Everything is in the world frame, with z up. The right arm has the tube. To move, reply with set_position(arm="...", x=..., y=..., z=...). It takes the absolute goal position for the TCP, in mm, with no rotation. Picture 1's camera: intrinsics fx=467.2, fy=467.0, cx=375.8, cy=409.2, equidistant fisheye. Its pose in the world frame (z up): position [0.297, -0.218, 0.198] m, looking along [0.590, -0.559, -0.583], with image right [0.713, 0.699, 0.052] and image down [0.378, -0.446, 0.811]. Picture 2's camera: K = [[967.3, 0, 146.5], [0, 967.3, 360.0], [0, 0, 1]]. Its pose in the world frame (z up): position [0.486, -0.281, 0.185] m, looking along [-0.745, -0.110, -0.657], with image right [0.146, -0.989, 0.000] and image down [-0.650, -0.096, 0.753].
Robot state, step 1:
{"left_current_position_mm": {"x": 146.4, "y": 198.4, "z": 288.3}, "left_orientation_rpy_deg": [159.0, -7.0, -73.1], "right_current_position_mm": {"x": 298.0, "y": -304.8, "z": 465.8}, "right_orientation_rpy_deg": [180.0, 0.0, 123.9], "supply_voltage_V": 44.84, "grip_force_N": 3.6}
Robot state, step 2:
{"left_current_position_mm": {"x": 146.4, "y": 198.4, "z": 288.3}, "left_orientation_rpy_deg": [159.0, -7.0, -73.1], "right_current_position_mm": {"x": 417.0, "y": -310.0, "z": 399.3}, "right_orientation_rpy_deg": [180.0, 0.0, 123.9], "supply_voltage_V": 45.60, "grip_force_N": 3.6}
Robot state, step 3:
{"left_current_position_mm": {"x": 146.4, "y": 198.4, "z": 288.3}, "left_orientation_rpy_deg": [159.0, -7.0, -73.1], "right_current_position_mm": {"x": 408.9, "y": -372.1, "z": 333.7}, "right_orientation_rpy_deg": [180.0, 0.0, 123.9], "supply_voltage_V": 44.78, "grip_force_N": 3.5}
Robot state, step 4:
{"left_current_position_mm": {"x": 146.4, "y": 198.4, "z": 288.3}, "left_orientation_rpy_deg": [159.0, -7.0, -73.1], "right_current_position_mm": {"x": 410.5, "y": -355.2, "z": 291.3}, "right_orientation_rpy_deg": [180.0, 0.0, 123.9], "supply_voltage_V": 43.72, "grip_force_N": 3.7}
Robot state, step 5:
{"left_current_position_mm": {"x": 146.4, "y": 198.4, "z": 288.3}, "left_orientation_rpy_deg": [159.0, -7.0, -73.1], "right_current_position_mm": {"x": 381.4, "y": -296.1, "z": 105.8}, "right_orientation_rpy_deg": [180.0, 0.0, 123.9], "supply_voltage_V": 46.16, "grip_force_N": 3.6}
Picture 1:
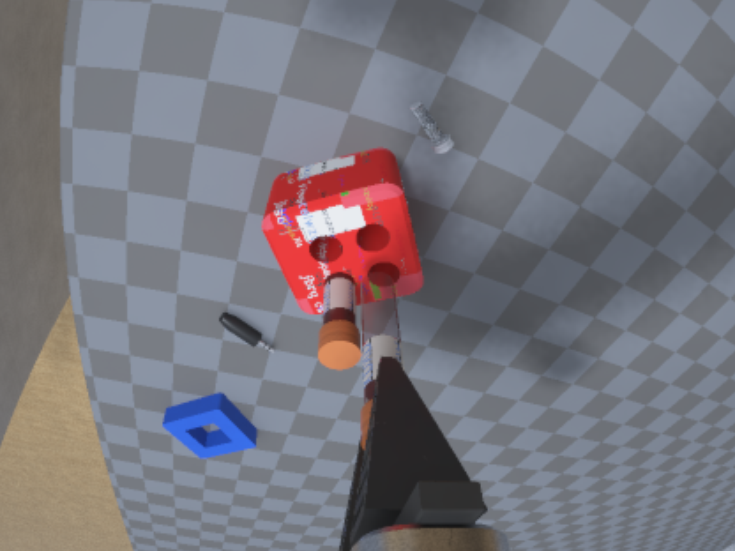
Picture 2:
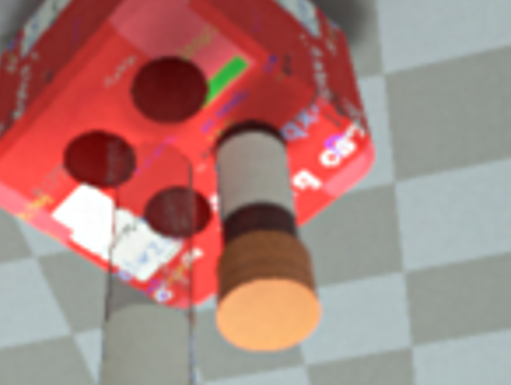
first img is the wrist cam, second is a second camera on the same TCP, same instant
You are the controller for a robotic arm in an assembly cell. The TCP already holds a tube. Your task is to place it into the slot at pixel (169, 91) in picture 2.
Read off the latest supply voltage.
46.16 V
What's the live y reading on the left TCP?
198.4
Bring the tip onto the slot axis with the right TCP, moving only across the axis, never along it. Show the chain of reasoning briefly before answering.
Now at {"x": 381.4, "y": -296.1, "z": 105.8}
Move by {"x": 6.7, "y": -1.8, "z": 0.0}
x: 381.4 + 6.7 = 388.1
y: -296.1 - 1.8 = -297.9
z: 105.8 + 0.0 = 105.8
Final answer: set_position(arm="right", x=388.1, y=-297.9, z=105.8)
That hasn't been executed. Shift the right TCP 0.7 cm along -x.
set_position(arm="right", x=374.4, y=-296.1, z=105.8)
